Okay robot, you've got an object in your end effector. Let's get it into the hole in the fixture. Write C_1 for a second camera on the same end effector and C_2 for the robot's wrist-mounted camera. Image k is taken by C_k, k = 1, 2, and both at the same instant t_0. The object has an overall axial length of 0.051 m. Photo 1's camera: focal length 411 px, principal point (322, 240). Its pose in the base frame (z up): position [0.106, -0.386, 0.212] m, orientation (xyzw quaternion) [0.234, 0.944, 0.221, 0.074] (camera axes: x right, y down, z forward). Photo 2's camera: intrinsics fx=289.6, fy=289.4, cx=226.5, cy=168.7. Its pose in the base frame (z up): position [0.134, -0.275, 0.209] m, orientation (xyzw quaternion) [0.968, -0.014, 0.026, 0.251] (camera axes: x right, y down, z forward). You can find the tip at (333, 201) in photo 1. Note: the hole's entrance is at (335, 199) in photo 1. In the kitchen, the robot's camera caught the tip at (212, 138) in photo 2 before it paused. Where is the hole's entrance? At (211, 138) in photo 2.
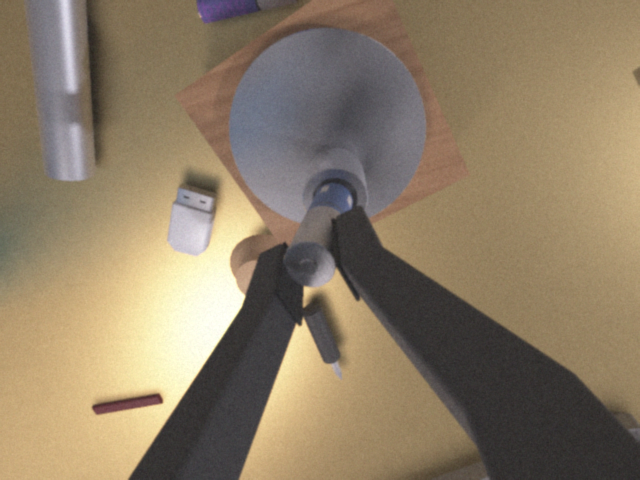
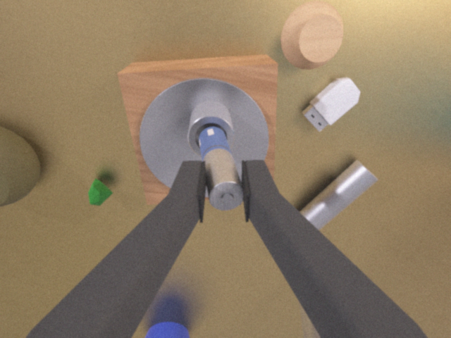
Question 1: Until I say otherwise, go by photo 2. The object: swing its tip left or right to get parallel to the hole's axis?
Right
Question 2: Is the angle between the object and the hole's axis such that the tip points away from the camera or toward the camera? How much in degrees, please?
Toward, 4°
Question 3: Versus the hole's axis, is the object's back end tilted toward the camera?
No
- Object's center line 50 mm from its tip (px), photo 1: (309, 265)
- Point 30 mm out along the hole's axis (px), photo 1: (334, 234)
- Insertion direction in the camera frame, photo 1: [0.04, -0.45, 0.89]
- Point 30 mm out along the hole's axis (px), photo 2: (211, 164)
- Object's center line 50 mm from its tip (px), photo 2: (227, 197)
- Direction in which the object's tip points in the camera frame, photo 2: [-0.16, -0.54, 0.83]
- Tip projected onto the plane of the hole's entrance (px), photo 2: (212, 138)
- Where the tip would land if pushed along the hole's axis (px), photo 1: (333, 200)
